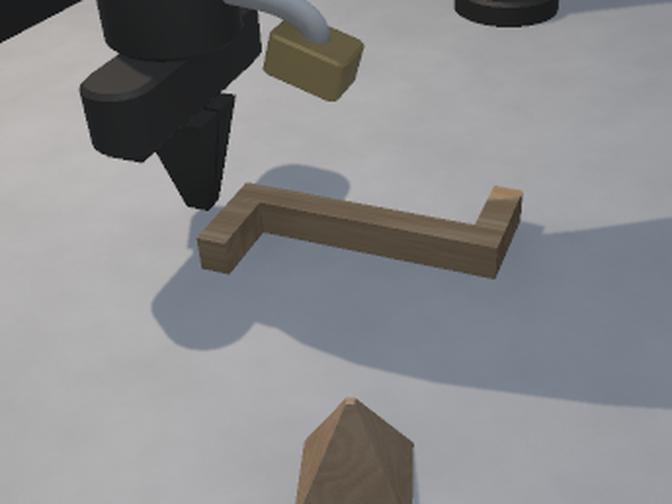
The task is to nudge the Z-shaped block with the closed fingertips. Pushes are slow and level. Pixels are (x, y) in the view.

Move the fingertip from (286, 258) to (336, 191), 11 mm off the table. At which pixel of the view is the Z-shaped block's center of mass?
(365, 228)

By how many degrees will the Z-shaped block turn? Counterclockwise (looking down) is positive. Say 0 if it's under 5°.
-27
